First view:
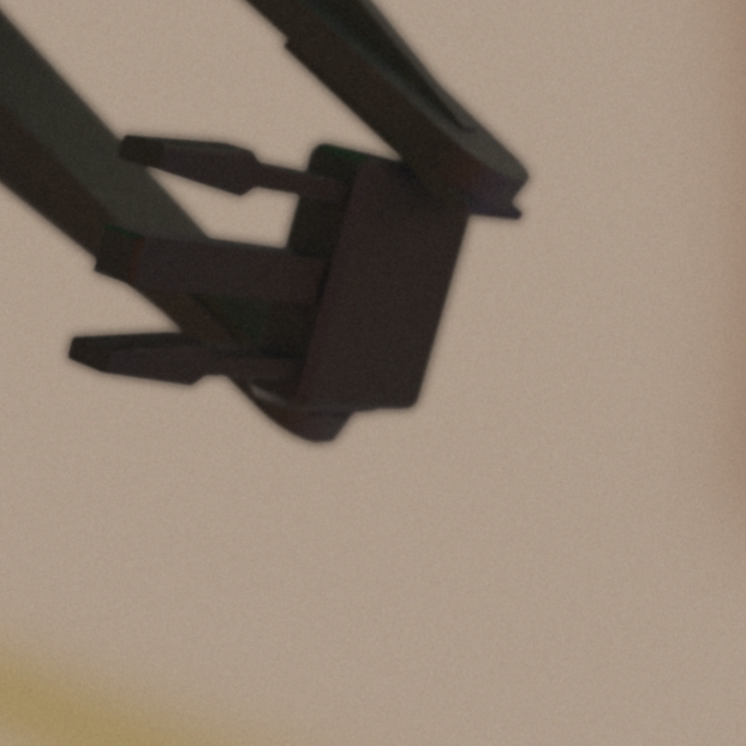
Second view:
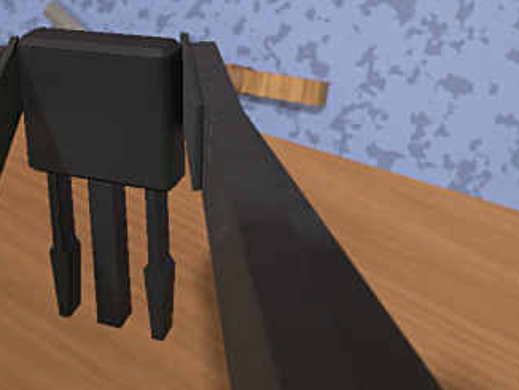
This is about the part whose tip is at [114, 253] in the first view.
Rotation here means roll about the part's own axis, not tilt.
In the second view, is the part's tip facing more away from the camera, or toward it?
Away
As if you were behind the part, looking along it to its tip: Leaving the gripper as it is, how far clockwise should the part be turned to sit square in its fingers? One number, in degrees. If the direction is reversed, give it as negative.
-24.1
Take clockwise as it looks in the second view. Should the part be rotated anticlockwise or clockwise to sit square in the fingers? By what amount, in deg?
24.1 degrees anticlockwise
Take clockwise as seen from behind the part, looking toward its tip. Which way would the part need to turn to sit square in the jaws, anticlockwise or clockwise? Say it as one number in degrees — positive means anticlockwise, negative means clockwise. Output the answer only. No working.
24.1
